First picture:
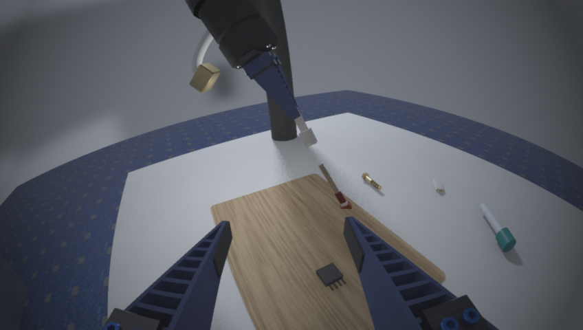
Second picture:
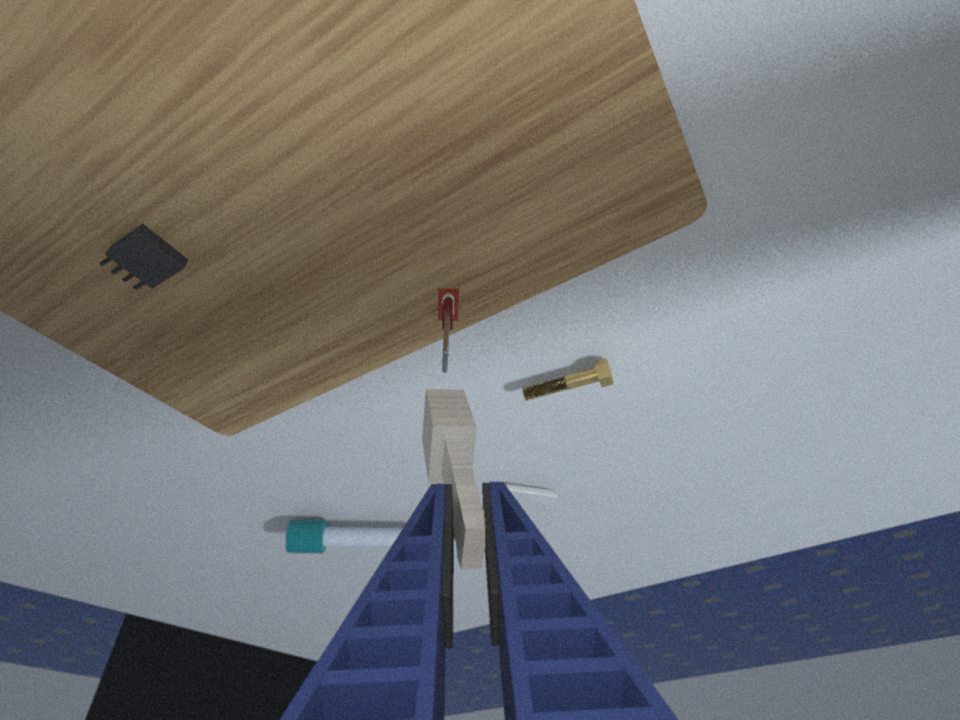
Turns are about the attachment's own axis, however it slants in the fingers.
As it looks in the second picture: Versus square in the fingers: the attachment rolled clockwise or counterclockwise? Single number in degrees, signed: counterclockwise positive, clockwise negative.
-7
